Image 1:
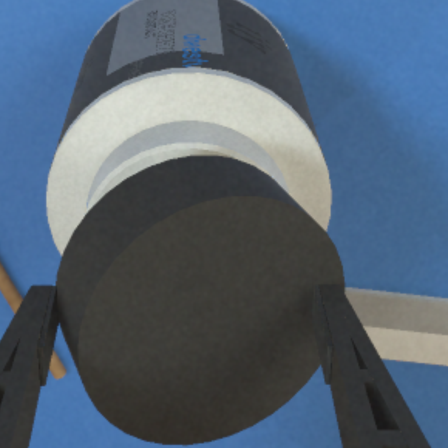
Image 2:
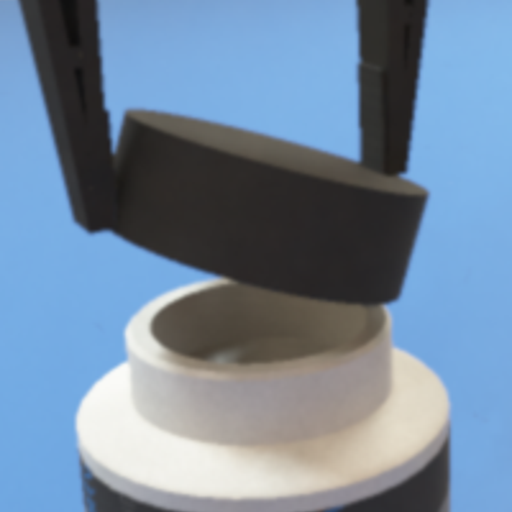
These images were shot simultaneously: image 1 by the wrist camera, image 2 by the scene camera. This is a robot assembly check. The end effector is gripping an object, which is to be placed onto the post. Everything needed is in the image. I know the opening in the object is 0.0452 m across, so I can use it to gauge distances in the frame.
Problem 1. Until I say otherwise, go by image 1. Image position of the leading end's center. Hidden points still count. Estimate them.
x=184, y=274
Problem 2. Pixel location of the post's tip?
x=189, y=242
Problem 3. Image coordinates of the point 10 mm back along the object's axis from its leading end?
x=203, y=303
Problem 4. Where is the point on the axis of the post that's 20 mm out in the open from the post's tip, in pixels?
x=189, y=299
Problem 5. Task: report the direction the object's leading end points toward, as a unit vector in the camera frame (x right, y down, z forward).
[-0.36, -0.34, 0.87]
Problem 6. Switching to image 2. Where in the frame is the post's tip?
x=258, y=318
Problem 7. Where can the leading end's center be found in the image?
x=249, y=254
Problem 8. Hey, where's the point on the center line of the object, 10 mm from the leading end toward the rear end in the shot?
x=266, y=194
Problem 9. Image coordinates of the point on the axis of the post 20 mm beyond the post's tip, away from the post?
x=252, y=201
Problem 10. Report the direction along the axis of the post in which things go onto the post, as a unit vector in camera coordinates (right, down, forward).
[0.04, 0.96, 0.28]
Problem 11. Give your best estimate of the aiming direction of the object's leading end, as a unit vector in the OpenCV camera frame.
[-0.26, 0.96, 0.11]
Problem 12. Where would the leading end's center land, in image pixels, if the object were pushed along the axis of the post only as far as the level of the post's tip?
x=253, y=320
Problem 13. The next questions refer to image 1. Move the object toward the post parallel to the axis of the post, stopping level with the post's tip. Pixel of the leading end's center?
x=184, y=243
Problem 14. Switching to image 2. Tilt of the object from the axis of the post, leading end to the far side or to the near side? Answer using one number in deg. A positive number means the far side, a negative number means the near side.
-9
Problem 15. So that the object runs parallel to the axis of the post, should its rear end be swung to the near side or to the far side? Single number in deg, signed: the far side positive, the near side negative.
-9
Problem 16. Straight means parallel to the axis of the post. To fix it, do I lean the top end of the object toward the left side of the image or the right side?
Left side
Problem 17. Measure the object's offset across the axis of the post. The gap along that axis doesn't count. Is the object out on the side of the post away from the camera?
No
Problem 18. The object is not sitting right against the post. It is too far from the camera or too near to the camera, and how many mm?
Too near to the camera, by 0.7 mm.
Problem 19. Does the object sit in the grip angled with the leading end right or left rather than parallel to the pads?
left
